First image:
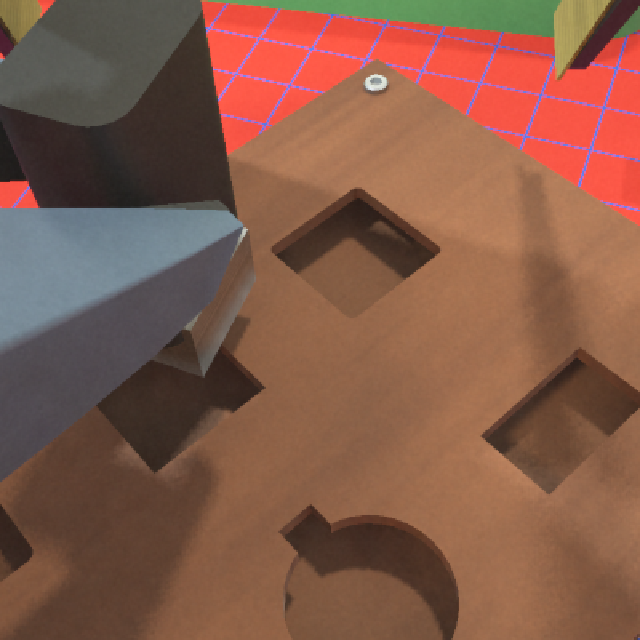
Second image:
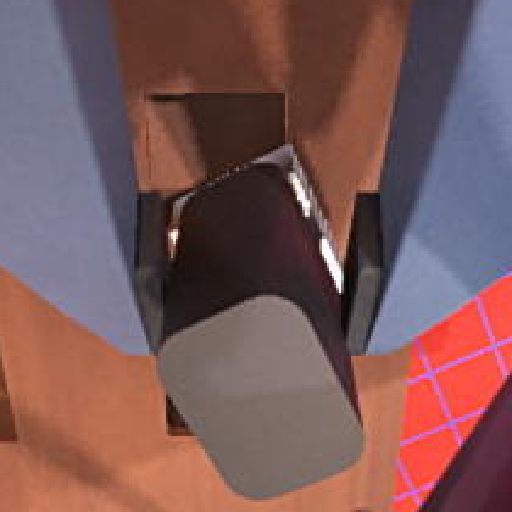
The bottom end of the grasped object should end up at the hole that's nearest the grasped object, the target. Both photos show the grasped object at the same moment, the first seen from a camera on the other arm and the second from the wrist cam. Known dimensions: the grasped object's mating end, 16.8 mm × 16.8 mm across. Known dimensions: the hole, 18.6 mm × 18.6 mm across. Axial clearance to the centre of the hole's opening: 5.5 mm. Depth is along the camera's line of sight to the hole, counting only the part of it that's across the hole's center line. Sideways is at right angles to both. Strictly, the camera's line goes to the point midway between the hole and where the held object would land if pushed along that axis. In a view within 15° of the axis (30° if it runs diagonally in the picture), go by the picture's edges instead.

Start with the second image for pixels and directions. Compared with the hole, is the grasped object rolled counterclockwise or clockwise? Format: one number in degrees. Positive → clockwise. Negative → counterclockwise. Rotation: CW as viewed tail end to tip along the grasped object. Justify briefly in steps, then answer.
Across its tip, its midline runs from (208, 252) to (313, 200)
Matched to the hole, that would run from (201, 227) to (318, 227)
So it's rolled about 26° counterclockwise
=> -26
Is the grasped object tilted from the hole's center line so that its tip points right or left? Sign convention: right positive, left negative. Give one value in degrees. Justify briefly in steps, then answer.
Tip at (259, 227)
30 mm back along its center line: (262, 330)
If it were straight, that would be at (271, 330)
The difference has a component of 9.7 px left
At about 9.13 px/mm, that's 9.7 / 9.13 = 1.1 mm
Its tail end leans asin(1.1 / 30) = 2° that way, so its tip points right
=> 2
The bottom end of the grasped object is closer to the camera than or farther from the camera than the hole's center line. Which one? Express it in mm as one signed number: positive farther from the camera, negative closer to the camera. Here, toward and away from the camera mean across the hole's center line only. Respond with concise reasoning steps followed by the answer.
The second image: tip at (259, 227), hole at (217, 166)
The first image: tip at (176, 312), hole at (170, 385)
Let g be the gap along the axis, d the offset away from the second image's camera, and s the offset to the right in the second image
s ≈ 5.1 mm
In the second image it looks 7.7 mm out along the axis: 0.3 g + 0.95 d - 0.06 s = 7.7
In the first image it looks 9.2 mm out along the axis: 0.56 g + 0.32 d + 0.76 s = 9.2
Solving: g = 5.7 mm, d = 6.6 mm
=> 6.6
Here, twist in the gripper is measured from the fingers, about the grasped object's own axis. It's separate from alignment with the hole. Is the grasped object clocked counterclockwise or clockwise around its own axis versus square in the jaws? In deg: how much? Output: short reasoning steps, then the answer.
Across its tip, its midline runs from (208, 252) to (313, 200)
Square in the fingers, that would run from (201, 227) to (318, 227)
So it's rolled about 26° counterclockwise
=> counterclockwise, 26 degrees
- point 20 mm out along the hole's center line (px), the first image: (138, 298)
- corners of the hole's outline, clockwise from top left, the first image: (77, 383), (184, 308), (265, 387), (154, 473)
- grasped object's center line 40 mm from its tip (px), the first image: (111, 88)
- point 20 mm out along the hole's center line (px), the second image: (218, 221)
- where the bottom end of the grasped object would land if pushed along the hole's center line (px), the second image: (258, 212)
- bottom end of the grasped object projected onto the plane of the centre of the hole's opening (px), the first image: (183, 335)
